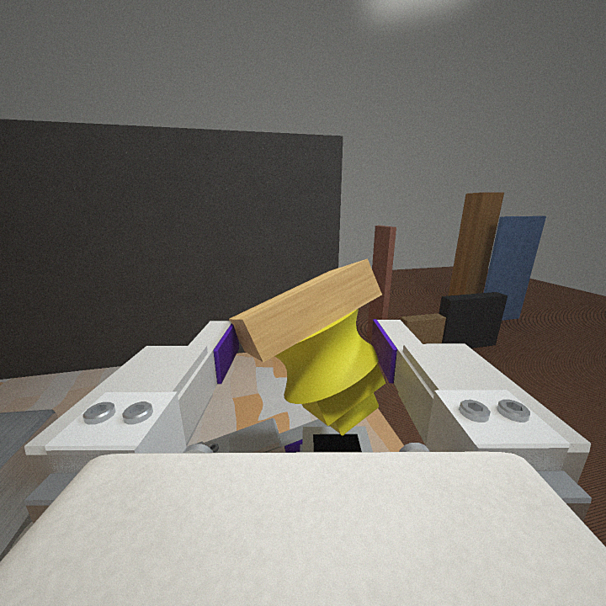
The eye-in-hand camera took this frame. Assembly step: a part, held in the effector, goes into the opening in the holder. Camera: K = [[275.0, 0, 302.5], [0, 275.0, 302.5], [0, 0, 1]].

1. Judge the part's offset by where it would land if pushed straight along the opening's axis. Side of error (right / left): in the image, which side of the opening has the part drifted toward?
Right
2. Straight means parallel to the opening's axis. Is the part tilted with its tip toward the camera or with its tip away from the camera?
It's tilted 5° with its tip toward the camera.
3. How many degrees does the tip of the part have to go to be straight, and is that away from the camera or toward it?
5°, away from the camera
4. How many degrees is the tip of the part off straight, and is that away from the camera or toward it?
5°, toward the camera
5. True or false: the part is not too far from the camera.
False
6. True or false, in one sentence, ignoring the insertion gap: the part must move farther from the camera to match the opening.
False, it must not move farther from the camera.
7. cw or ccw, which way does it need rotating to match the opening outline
cw
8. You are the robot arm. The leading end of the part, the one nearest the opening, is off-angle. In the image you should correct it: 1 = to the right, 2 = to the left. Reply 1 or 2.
2
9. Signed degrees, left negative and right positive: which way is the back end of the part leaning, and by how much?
-25°
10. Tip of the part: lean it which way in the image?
Left
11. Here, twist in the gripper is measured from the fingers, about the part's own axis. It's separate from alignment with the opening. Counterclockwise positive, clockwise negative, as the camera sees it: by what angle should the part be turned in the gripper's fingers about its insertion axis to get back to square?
-26°
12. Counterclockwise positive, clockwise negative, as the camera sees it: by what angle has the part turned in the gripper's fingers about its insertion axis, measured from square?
26°
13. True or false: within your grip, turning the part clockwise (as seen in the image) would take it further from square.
False
